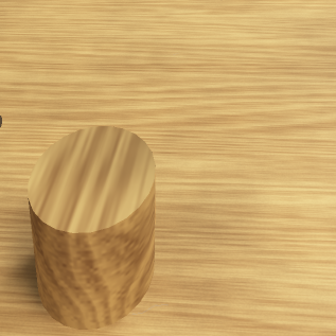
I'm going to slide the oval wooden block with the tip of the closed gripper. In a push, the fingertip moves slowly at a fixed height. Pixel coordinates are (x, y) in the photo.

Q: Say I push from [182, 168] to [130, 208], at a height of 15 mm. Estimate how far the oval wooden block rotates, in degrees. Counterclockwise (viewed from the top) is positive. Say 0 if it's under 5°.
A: 0
